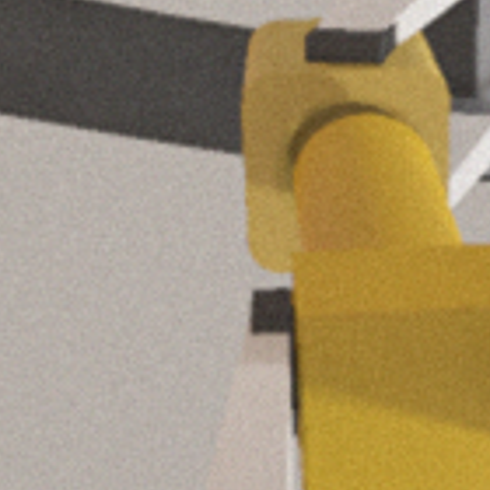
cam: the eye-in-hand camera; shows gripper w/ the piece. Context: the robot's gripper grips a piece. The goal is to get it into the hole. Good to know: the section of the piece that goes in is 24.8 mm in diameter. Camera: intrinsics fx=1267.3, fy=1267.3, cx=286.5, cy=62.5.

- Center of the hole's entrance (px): (351, 169)
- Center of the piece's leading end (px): (364, 179)
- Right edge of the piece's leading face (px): (433, 167)
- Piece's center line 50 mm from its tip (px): (400, 332)
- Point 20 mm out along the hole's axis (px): (356, 206)
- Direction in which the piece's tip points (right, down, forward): [-0.04, -0.33, 0.94]
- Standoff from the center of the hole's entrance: 13.3 mm
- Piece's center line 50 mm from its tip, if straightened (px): (385, 300)
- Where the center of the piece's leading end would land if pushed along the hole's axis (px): (360, 156)

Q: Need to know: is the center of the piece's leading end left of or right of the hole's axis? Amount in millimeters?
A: Right, 2.0 mm

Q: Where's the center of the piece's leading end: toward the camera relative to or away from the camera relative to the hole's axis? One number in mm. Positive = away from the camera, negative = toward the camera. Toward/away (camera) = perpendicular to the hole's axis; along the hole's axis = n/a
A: -2.2

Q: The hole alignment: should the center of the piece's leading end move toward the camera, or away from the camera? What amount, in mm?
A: Away, 2.2 mm

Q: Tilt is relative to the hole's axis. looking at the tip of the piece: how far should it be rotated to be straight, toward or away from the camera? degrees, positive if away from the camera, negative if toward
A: +6.0°

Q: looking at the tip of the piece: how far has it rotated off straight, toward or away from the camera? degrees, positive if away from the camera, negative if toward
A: -6.0°

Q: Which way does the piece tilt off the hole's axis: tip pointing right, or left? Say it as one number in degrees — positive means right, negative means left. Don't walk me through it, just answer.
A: -1.5
